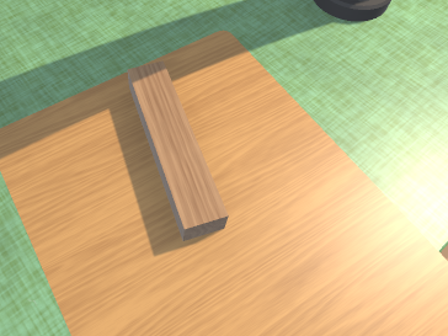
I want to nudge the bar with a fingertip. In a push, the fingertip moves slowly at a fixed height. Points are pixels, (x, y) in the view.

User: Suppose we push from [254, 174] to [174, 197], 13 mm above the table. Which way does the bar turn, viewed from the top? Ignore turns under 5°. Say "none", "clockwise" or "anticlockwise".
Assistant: clockwise
